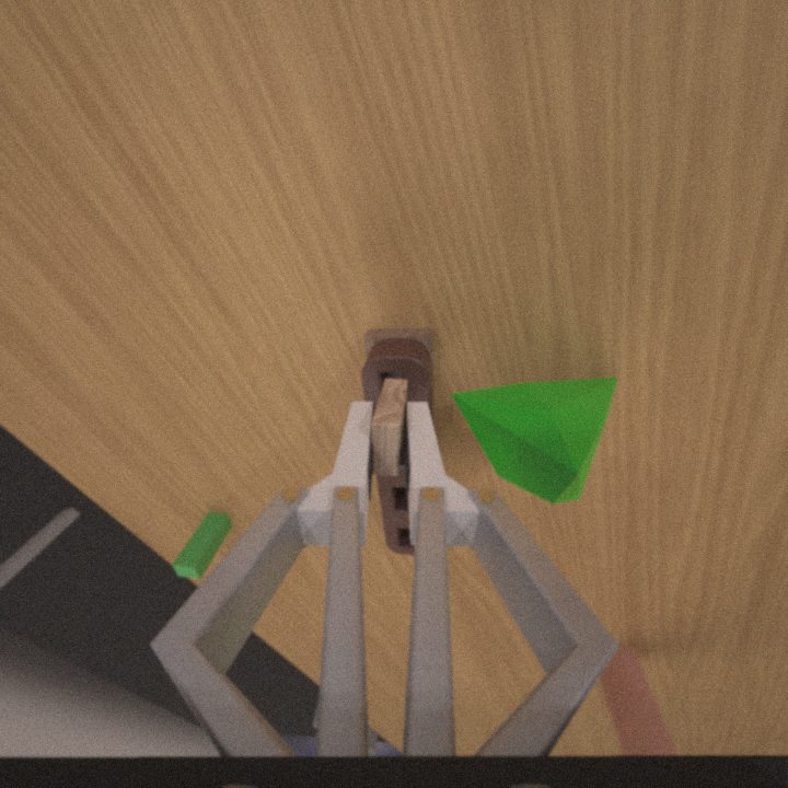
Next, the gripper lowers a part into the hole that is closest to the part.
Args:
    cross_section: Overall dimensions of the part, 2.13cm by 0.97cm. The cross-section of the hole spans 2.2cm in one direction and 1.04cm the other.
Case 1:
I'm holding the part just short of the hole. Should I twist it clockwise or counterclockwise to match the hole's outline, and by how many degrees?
Counterclockwise, 5 degrees.
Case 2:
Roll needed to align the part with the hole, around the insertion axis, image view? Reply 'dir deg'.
ccw 5
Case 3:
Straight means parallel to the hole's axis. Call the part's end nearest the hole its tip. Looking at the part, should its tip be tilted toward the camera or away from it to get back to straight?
toward
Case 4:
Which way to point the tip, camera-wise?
Toward the camera.
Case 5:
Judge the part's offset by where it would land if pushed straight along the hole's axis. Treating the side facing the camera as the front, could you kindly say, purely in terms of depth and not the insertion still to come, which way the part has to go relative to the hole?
Toward the back
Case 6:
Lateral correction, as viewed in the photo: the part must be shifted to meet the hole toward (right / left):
Left
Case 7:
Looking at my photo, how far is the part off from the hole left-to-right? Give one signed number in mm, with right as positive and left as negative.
+2.4 mm
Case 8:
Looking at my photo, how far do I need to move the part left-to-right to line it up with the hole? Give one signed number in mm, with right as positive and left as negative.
-2.4 mm
